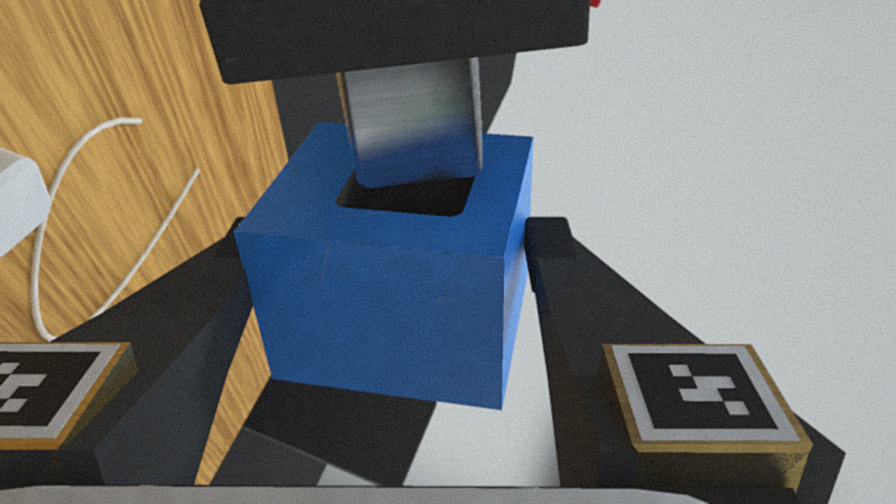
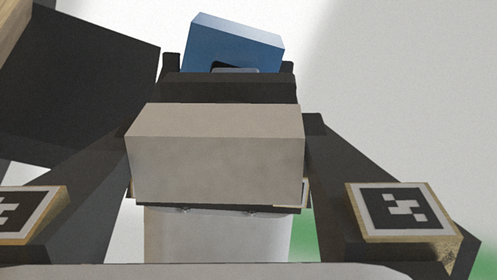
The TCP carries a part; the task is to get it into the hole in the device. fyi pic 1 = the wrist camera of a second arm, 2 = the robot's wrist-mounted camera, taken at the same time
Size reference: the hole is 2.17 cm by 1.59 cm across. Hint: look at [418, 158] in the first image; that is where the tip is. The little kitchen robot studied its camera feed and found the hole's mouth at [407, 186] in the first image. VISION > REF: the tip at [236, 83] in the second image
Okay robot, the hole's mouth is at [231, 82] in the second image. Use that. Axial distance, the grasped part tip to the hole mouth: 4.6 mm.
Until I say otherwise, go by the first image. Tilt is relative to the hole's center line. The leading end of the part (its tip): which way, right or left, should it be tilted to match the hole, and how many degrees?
Left, 3°
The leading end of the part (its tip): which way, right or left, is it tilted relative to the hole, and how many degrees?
Right, 3°
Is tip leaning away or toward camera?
away
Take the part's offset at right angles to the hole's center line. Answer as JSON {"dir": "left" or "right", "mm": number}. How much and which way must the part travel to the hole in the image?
{"dir": "left", "mm": 2.3}
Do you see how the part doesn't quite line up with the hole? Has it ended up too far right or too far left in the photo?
It's ended up too far right.
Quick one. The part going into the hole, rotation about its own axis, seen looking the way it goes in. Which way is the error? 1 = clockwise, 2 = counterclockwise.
2
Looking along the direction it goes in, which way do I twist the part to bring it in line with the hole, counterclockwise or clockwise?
Twist it 17° clockwise.
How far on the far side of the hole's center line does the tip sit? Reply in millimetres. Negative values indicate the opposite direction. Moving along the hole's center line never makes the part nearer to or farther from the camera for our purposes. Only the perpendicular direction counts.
1.1
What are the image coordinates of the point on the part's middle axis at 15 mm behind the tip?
[408, 76]
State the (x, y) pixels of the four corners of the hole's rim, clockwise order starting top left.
[360, 159], [478, 168], [461, 218], [331, 206]
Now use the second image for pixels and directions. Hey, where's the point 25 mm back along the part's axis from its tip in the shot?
[230, 106]
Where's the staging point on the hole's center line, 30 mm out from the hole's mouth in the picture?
[227, 105]
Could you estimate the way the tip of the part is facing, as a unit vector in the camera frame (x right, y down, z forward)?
[0.05, -0.48, 0.87]
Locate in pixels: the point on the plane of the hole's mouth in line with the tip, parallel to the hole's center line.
[236, 80]
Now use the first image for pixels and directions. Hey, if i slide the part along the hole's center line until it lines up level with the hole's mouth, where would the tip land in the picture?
[420, 182]
